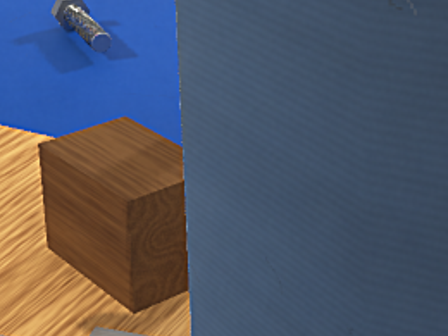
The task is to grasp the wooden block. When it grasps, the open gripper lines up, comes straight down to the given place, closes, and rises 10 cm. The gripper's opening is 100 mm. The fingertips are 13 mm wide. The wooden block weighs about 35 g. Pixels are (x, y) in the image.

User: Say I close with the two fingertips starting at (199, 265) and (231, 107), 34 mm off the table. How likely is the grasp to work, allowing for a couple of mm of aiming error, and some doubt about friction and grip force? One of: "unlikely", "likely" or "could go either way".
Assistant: unlikely
